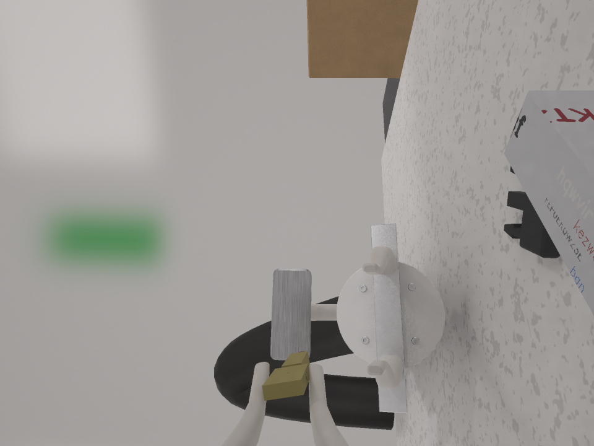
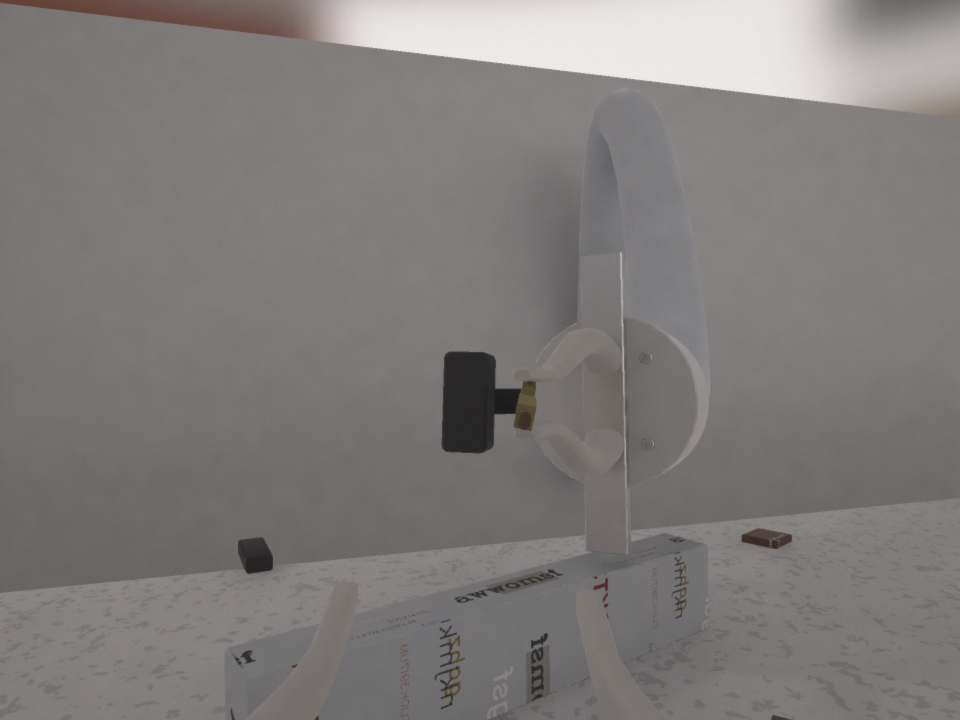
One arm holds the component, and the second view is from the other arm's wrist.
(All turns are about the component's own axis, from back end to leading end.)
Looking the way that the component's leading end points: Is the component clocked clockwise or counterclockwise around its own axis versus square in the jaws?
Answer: counterclockwise

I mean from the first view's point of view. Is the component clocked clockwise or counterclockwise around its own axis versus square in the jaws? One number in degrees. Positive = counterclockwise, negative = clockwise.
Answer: 12

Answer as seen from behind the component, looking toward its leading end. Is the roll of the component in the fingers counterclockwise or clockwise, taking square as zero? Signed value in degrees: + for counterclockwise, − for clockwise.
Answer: 12

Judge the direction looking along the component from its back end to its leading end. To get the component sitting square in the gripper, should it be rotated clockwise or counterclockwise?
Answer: clockwise
